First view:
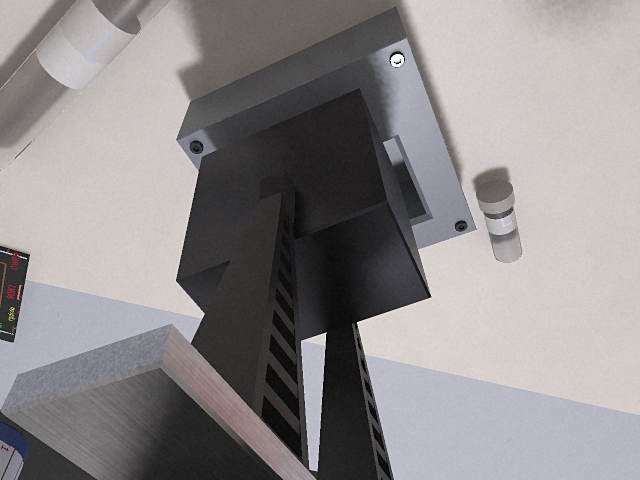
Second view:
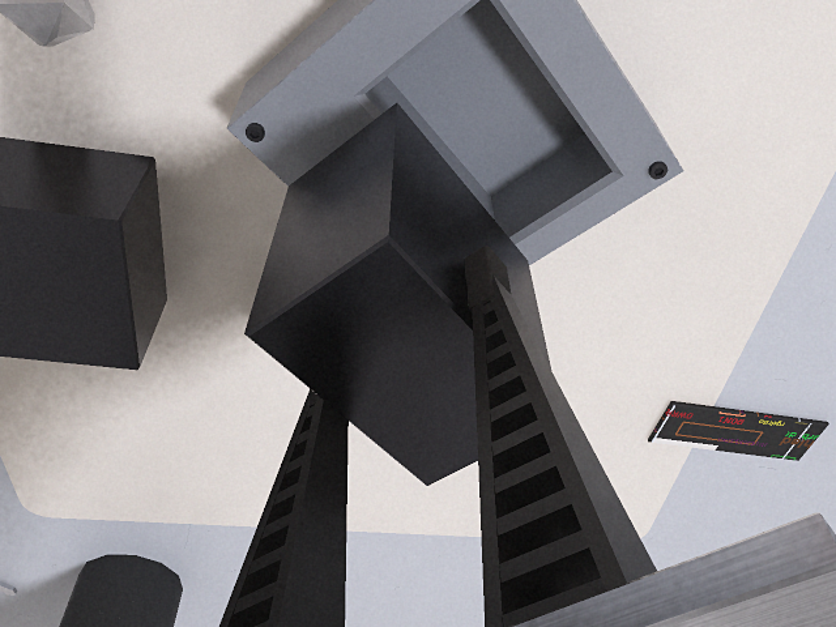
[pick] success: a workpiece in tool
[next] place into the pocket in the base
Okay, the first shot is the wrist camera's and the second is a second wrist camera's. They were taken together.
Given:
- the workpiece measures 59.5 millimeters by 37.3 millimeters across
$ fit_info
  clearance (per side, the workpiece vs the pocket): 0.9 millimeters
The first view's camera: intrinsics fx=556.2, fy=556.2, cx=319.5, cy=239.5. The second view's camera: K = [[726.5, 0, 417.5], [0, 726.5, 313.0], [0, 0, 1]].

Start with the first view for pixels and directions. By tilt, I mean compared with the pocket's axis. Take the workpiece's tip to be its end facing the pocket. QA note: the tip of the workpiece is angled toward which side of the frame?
Left
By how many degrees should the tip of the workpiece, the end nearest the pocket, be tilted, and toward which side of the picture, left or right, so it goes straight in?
2.4° to the right
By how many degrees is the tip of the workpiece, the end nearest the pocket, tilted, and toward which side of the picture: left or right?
2.4° to the left
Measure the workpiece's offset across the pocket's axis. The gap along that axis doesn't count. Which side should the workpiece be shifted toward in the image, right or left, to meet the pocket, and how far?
Right, 14.2 mm
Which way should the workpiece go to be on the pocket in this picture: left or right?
right
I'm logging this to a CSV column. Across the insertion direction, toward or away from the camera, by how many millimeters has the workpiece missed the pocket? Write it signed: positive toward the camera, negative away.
26.8
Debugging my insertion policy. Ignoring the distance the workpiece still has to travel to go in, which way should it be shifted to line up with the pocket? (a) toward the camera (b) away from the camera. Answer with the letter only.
b
